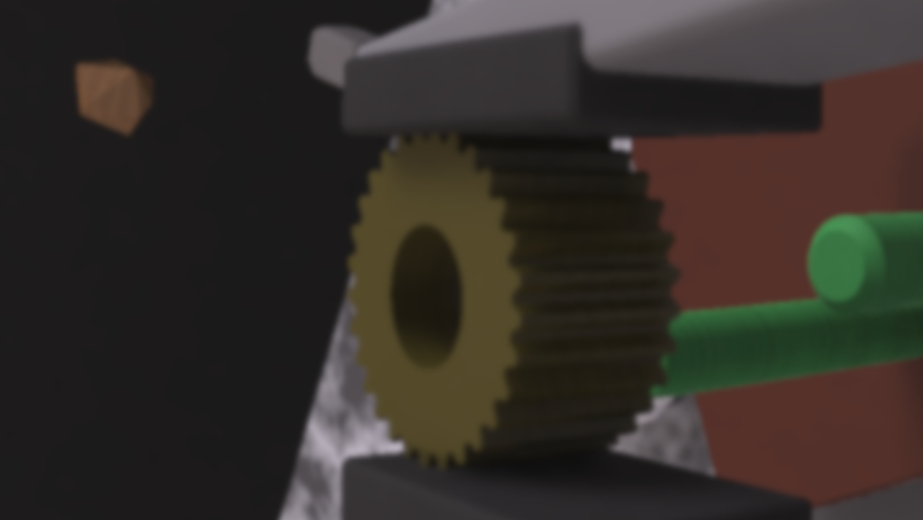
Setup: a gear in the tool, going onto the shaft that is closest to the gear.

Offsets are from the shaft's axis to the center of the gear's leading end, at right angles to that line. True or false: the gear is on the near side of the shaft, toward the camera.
True
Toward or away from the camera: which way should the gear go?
Away from the camera
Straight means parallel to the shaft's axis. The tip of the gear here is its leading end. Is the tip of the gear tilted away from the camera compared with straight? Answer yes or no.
no
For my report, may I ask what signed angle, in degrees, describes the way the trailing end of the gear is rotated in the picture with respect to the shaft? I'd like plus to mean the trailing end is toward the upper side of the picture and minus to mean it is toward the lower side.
+2°
